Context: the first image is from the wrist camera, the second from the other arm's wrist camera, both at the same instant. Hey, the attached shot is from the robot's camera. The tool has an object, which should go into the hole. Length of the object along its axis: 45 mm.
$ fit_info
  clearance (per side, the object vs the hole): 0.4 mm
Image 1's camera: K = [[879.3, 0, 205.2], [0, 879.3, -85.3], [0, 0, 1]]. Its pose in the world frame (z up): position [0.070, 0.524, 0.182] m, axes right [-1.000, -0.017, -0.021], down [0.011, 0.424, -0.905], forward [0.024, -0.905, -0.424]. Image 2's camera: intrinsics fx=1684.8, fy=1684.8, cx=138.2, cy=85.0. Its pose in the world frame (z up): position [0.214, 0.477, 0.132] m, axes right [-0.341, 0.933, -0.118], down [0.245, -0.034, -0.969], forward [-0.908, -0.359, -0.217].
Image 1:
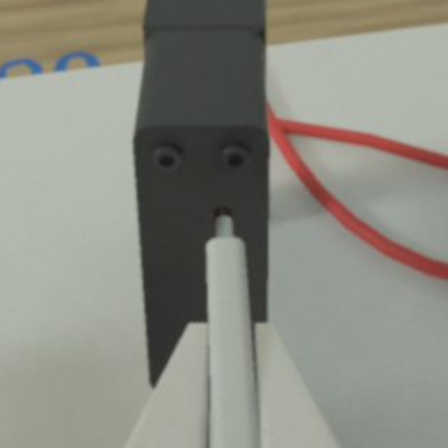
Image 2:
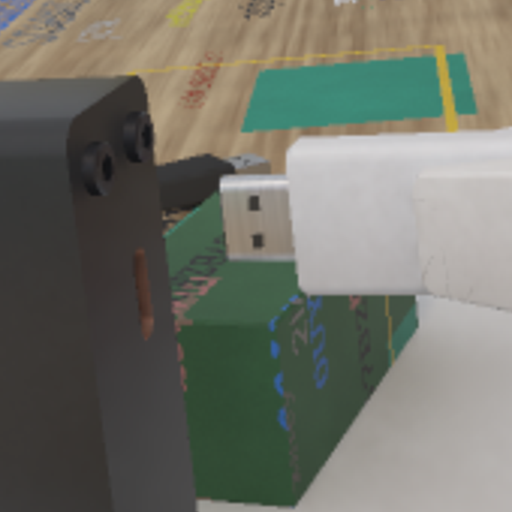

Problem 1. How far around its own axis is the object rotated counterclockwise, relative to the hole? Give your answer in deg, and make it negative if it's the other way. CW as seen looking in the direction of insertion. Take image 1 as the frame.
0
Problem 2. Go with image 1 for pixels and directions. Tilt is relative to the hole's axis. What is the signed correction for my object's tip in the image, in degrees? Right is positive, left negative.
2°
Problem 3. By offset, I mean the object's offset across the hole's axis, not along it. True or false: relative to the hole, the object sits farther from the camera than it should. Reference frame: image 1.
False
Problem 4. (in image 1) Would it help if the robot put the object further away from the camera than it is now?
Yes
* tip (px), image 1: (223, 236)
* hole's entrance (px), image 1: (222, 228)
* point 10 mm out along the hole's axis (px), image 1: (222, 278)
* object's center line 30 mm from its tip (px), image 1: (233, 429)
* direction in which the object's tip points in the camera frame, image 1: [-0.02, -0.42, 0.91]
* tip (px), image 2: (225, 218)
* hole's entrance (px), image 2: (143, 293)
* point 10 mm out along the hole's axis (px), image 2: (242, 294)
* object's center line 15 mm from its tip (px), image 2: (383, 215)
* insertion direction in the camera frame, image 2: [-0.93, 0.03, 0.36]
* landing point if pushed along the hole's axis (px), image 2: (135, 219)
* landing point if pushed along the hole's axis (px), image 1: (223, 192)
